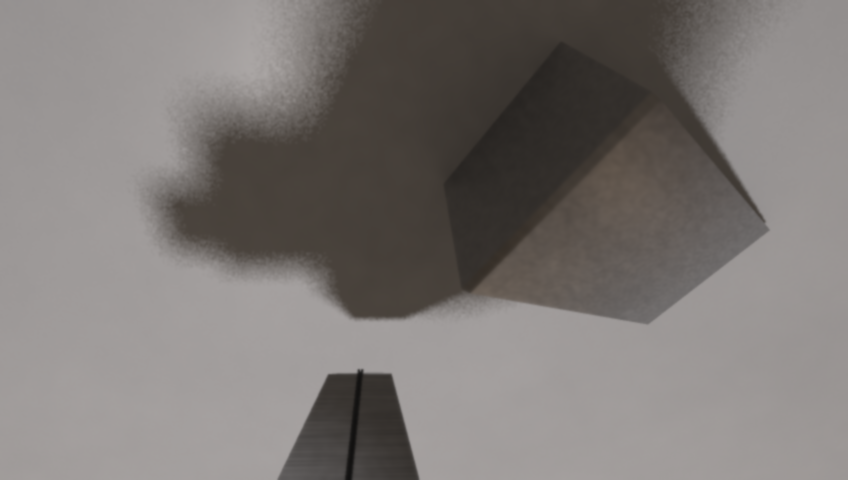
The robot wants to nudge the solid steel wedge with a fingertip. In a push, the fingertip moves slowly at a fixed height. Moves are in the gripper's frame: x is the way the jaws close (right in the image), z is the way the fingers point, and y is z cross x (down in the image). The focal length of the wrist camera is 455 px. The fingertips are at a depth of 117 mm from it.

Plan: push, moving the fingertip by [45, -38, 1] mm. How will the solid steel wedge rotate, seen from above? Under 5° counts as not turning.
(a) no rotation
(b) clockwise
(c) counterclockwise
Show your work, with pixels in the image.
The push goes from [361, 387] to [562, 268].
In the image, it goes mostly right.
The center of mass is at [600, 208]. Projected to the push's height, it's at [621, 235].
The push's line passes through the center of mass.
Pushing right, through the center of mass, slides it with almost no turn.
Answer: a

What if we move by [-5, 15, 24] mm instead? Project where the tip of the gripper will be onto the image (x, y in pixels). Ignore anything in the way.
[354, 357]

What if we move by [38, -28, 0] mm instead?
[524, 305]

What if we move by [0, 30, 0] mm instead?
[366, 454]

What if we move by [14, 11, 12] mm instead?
[414, 378]
